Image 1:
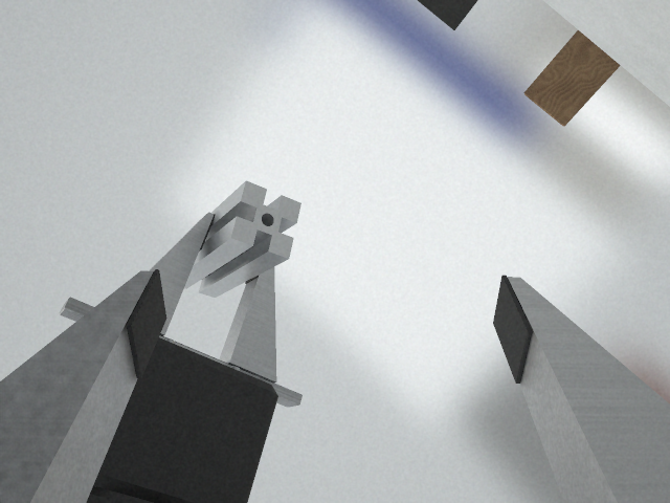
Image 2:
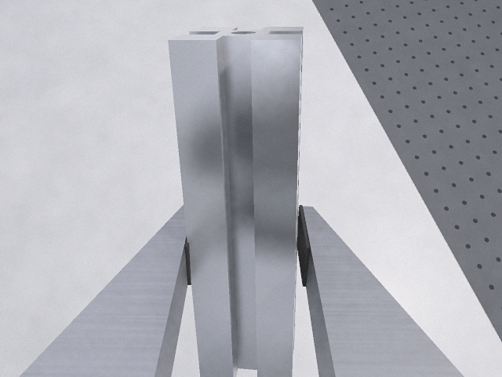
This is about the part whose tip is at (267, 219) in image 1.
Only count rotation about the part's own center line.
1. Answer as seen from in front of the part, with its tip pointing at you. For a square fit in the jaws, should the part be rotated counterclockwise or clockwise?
Clockwise
